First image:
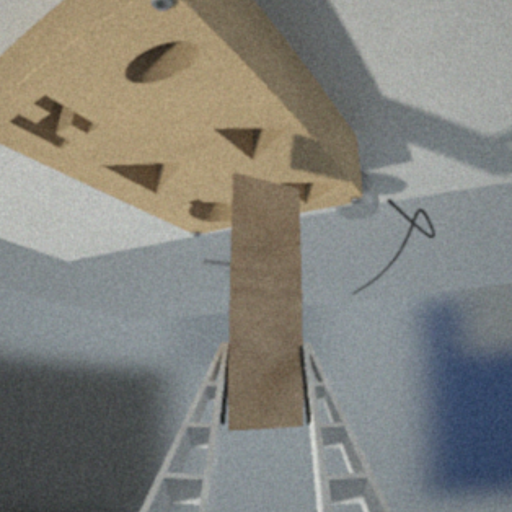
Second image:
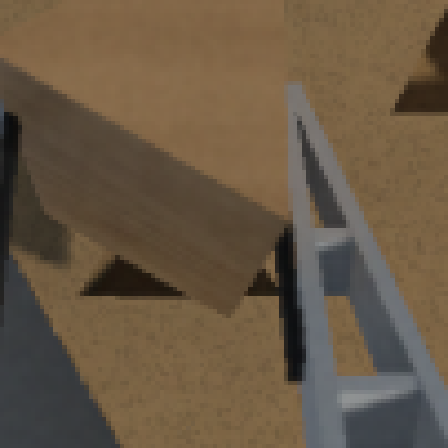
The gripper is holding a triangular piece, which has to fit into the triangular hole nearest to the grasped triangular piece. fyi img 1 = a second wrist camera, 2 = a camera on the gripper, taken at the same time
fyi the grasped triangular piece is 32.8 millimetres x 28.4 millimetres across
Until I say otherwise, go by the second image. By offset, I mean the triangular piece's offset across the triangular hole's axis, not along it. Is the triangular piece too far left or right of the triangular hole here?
left
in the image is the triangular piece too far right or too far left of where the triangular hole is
too far left
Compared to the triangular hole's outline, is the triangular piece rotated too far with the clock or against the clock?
with
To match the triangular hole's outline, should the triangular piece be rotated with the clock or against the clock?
against
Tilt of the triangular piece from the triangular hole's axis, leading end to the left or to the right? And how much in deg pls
0°
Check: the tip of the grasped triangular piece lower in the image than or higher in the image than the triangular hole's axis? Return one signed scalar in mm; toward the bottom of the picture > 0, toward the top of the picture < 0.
-0.5
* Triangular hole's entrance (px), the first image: (251, 139)
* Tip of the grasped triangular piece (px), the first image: (256, 189)
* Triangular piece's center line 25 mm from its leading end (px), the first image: (256, 242)
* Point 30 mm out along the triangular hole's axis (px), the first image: (250, 197)
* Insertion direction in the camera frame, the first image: [0.00, -0.96, 0.29]
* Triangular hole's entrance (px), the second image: (179, 238)
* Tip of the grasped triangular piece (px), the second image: (167, 213)
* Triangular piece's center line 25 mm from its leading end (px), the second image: (170, 186)
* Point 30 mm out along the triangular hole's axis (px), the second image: (184, 212)
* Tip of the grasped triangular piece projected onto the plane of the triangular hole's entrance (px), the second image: (164, 236)
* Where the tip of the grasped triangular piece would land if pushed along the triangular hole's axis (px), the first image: (257, 140)
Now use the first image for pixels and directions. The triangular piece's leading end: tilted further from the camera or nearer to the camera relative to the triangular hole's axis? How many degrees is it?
0°
